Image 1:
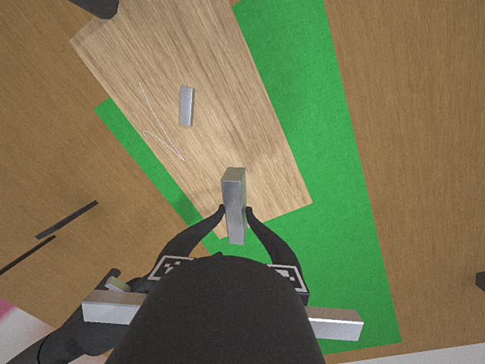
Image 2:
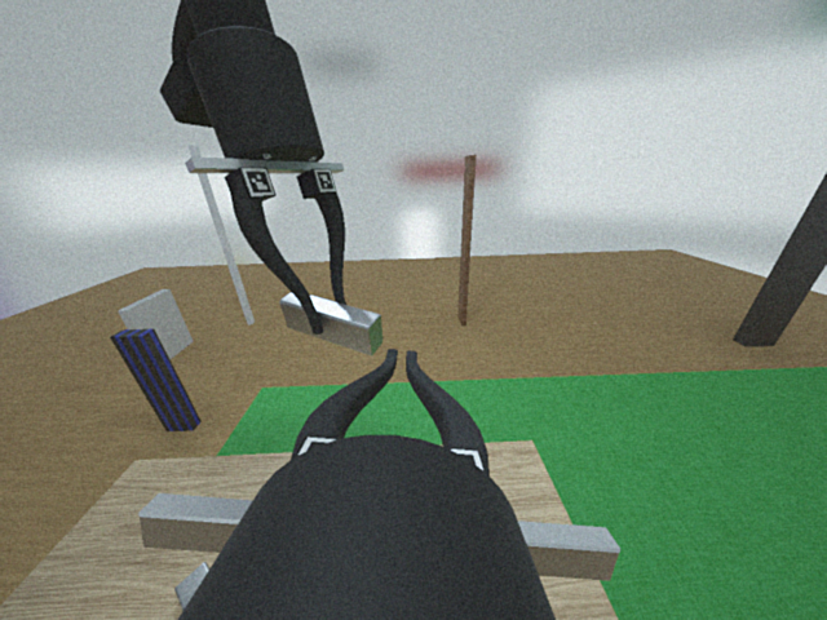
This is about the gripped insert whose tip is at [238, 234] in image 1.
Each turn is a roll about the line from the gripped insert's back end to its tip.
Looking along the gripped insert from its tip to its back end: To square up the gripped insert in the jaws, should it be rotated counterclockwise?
No
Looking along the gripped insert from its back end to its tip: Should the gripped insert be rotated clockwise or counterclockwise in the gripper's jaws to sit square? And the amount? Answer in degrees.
8° counterclockwise
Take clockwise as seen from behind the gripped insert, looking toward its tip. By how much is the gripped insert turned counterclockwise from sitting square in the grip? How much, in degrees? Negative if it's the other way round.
-8
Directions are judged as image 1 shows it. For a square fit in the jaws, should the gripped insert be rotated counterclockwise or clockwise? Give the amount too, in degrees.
8° counterclockwise
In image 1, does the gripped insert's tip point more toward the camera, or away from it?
Away
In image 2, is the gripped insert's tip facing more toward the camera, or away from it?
Toward
